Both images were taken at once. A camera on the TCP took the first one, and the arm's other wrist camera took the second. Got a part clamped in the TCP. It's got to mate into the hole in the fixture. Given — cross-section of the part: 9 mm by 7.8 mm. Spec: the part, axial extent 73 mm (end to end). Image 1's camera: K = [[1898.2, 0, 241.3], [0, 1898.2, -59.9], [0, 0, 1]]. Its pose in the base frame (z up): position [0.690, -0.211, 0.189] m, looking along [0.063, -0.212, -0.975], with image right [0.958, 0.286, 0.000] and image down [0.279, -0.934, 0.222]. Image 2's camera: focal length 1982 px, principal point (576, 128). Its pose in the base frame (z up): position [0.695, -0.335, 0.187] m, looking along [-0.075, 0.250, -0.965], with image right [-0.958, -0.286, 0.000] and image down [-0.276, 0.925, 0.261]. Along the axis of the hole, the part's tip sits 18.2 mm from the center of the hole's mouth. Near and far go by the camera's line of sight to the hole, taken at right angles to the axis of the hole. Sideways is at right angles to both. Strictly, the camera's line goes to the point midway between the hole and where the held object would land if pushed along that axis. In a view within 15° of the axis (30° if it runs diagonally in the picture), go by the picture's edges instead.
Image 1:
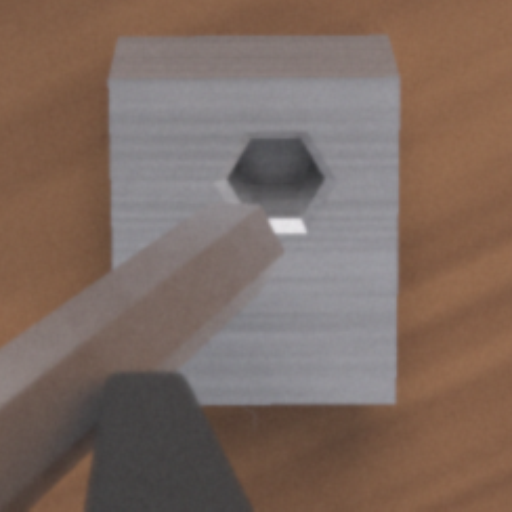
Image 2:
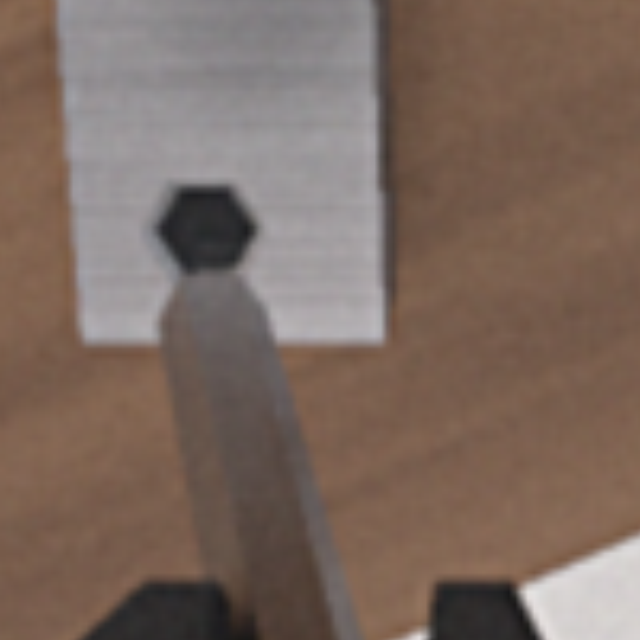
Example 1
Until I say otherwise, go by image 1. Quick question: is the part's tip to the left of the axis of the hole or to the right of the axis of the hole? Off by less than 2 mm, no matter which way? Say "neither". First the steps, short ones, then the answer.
Tip at (236, 246), hole at (276, 182)
Gap along the axis ≈ 18.2 mm
Pushed straight in, it lands at (237, 175)
Its miss has a component of 38.4 px to the left
Scale that way ≈ 10.31 px/mm
Offset = 38.4 / 10.31 = 3.7 mm
So: left
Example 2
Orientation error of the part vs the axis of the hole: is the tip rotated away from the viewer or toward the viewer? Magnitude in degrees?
9 degrees away
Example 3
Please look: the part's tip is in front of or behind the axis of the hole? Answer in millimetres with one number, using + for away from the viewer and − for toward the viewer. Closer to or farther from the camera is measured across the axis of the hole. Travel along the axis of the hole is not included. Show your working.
Image 1: tip at (236, 246), hole at (276, 182)
Image 2: tip at (210, 311), hole at (204, 233)
Let g be the gap along the axis, d the offset away from image 1's camera, and s the offset to the right in image 1
s ≈ -3.7 mm
In image 1 it looks 5.3 mm out along the axis: 0.34 g + 0.94 d + 0.03 s = 5.3
In image 2 it looks 5.3 mm out along the axis: 0.36 g - 0.79 d + 0.5 s = 5.3
Solving: g = 18.1 mm, d = -0.8 mm
So: -0.8
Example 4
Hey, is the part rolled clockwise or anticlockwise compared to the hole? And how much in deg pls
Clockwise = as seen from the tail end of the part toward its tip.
0 degrees
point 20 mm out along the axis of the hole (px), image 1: (280, 262)
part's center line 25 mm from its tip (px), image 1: (144, 321)
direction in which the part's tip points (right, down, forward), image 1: [0.27, -0.07, 0.96]
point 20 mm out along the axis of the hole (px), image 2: (160, 310)
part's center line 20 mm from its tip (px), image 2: (241, 439)
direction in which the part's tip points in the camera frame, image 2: [-0.27, -0.39, 0.88]
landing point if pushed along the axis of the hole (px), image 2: (246, 241)
